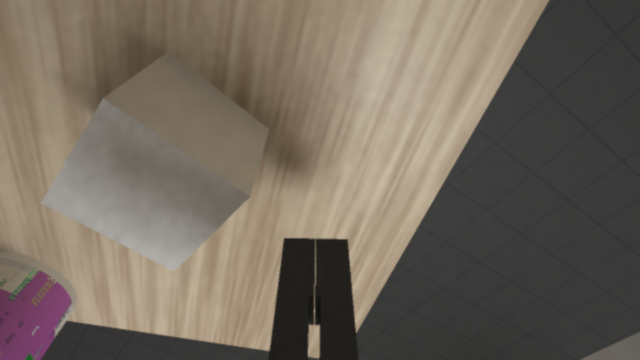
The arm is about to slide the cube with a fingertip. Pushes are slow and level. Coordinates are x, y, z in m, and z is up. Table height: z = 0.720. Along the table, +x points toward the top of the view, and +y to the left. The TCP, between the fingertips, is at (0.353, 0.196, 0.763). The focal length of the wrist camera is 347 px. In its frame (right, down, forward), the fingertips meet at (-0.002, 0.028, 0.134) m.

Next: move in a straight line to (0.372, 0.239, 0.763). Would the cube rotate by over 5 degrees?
No

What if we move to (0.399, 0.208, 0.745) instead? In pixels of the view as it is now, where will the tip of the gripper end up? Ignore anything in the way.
(282, 123)
